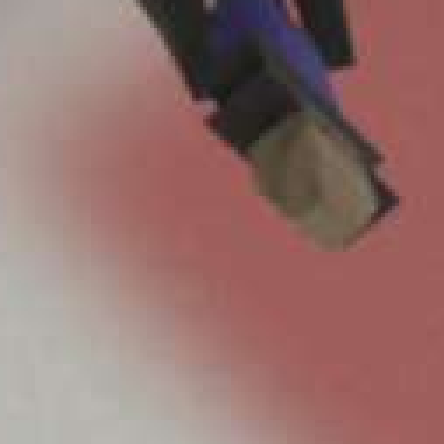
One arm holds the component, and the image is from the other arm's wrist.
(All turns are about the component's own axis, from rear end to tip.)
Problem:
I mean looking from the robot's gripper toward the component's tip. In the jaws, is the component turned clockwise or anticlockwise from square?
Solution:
clockwise
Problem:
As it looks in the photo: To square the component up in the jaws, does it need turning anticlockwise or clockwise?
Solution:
clockwise
